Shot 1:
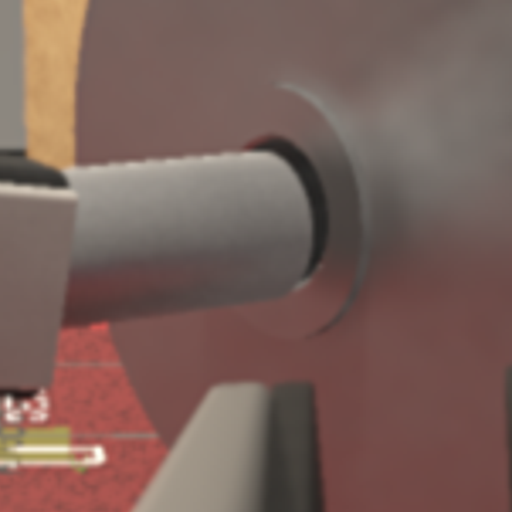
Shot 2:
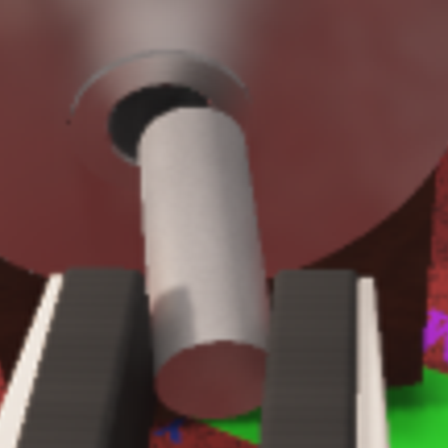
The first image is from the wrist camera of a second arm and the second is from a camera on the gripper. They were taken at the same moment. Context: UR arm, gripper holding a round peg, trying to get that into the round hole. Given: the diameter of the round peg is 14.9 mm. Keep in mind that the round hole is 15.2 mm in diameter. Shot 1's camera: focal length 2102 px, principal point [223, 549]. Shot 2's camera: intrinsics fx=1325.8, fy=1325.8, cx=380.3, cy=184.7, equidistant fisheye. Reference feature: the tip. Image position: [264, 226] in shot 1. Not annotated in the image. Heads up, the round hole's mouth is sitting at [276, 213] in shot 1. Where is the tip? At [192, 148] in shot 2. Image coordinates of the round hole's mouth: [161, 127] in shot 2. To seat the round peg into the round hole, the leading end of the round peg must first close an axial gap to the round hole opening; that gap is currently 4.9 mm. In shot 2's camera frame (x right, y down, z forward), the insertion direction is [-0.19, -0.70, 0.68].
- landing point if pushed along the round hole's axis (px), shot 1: [300, 220]
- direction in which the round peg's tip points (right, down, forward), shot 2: [-0.17, -0.69, 0.71]
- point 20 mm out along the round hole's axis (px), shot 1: [121, 238]
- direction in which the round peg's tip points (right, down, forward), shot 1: [0.79, -0.18, 0.59]

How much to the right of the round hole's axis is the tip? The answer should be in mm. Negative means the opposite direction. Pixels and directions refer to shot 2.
4

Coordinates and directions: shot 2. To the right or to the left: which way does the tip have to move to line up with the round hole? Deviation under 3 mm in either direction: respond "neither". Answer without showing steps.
left

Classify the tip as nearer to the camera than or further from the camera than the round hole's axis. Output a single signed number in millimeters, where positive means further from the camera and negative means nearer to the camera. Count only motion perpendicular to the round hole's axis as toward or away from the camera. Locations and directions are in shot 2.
0

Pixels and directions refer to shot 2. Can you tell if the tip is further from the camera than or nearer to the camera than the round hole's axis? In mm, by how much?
0 mm
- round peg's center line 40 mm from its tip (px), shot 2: [217, 373]
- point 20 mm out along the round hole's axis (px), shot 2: [173, 230]
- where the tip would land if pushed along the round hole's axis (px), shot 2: [189, 124]

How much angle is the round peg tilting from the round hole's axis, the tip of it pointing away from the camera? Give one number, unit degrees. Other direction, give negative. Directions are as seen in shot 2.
2

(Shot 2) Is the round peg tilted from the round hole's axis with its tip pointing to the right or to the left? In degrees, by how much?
right, 1 deg

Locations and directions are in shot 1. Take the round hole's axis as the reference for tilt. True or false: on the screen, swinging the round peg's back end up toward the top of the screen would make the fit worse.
True
